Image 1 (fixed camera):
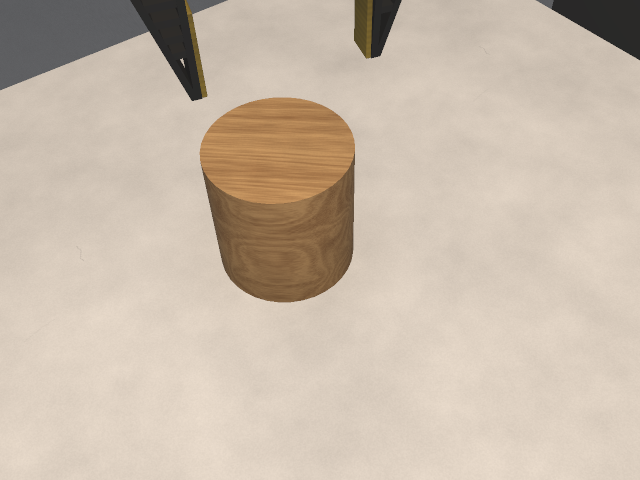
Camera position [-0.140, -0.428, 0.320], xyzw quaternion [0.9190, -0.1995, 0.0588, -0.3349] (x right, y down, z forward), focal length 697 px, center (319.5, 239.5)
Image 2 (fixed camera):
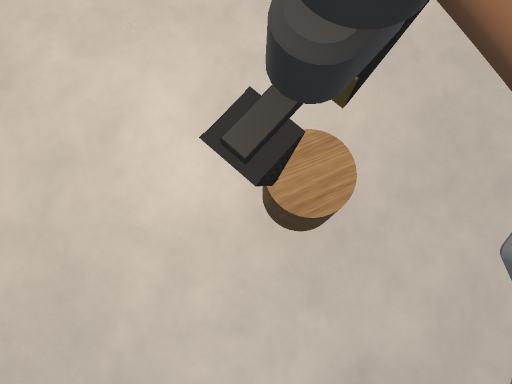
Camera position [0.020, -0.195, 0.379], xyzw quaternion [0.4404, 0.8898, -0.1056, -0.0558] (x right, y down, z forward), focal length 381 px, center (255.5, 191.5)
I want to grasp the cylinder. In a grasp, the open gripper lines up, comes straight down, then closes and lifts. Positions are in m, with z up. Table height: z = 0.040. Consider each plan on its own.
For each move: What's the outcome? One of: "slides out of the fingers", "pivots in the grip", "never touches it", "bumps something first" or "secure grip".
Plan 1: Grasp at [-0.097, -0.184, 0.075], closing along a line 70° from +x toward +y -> bumps something first
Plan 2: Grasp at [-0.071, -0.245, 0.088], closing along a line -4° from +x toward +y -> slides out of the fingers
